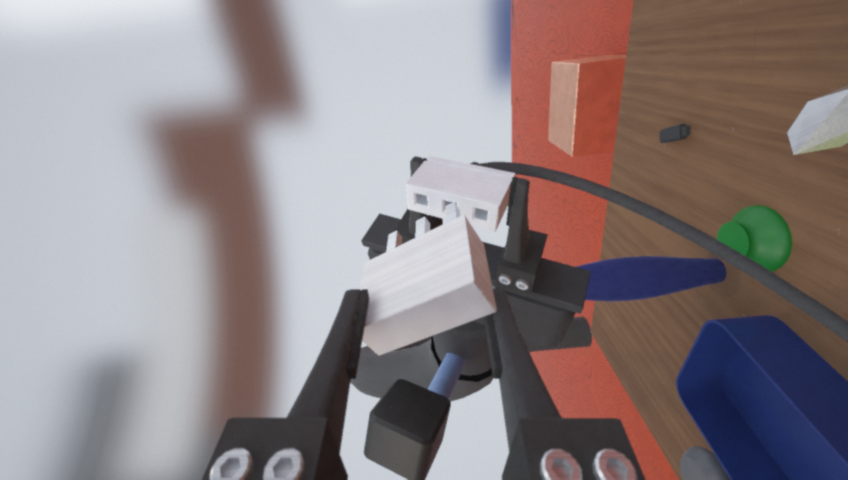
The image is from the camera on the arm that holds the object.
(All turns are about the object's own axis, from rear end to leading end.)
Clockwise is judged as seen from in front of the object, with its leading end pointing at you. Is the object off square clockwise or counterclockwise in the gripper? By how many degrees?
Clockwise, 30.8°
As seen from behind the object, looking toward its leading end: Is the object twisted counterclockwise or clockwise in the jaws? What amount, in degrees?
Counterclockwise, 30.8°
